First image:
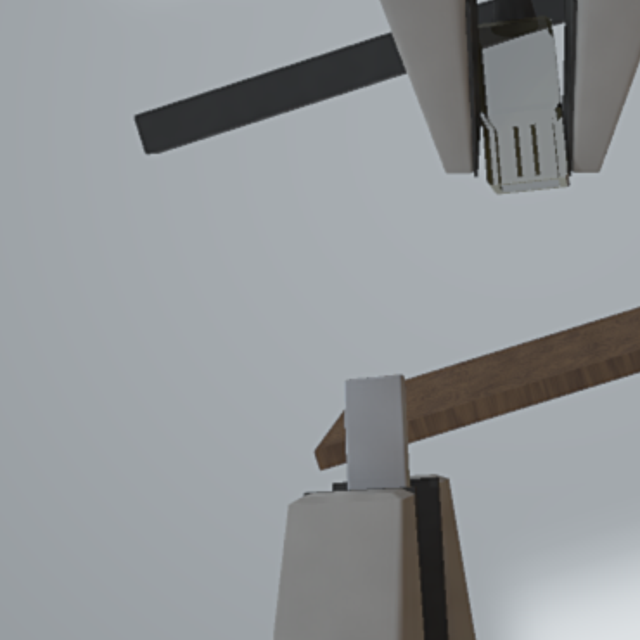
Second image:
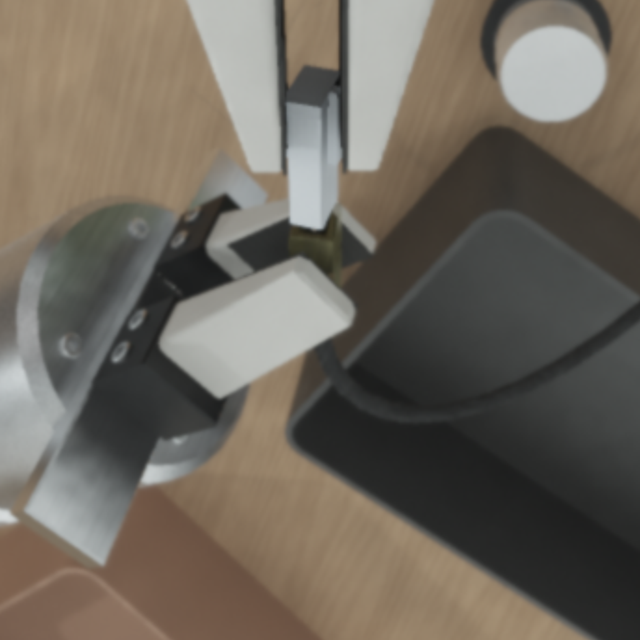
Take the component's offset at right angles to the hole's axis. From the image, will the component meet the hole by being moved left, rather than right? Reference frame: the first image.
No
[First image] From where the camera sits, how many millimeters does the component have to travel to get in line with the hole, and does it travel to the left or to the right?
23.6 mm, to the right
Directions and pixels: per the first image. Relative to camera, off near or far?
Far
